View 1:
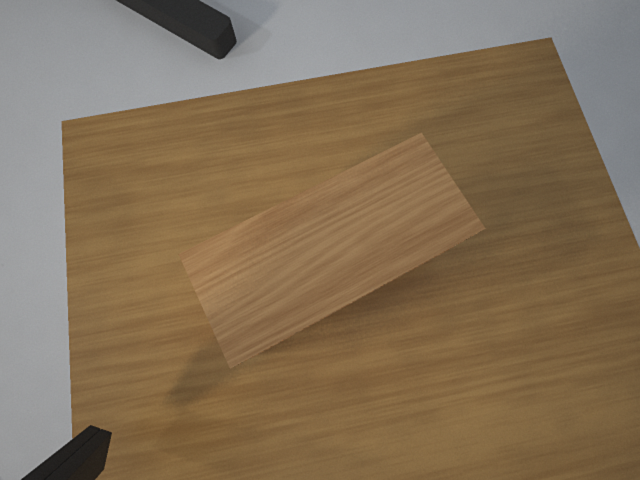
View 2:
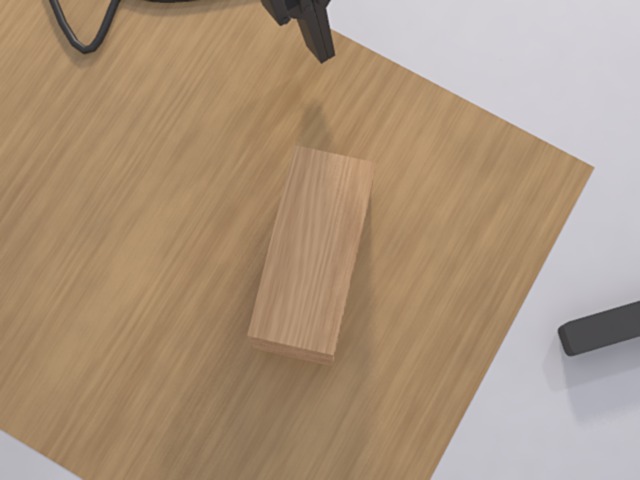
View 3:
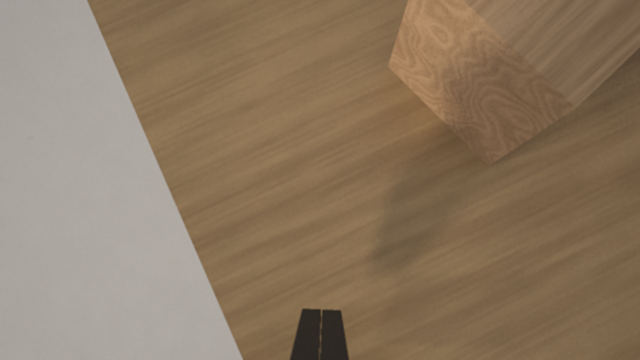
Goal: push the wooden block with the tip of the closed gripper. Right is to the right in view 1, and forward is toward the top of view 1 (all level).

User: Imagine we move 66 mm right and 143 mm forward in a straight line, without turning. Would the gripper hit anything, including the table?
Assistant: Yes.
